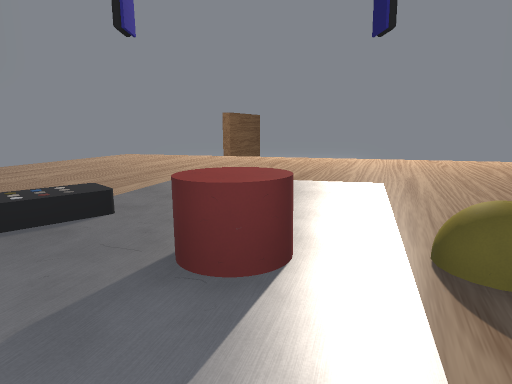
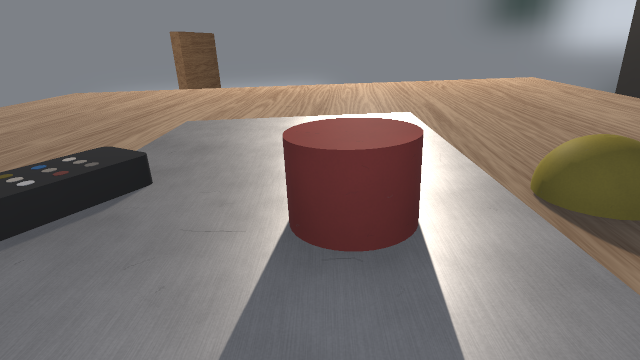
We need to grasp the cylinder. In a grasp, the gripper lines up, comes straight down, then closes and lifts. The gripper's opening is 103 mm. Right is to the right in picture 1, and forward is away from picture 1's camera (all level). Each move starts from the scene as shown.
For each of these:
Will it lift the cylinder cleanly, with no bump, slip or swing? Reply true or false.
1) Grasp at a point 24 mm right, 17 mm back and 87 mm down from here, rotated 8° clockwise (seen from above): false
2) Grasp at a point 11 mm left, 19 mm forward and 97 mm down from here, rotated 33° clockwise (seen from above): true
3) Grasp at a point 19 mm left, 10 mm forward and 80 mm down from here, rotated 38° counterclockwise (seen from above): true
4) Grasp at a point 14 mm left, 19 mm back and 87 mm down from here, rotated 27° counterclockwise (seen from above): false
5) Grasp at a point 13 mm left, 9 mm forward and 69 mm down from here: true
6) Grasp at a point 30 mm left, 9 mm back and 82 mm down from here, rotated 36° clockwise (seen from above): false
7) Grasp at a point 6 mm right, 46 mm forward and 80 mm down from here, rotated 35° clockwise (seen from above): false
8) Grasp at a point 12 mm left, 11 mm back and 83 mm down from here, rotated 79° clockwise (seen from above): false
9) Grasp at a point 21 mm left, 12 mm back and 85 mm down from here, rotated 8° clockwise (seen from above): false
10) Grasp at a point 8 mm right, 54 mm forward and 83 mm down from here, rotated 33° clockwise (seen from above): false
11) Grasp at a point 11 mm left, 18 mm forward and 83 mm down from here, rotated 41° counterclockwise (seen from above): true
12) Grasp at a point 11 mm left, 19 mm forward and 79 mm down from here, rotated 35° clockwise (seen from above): true
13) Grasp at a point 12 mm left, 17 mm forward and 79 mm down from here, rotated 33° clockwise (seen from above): true
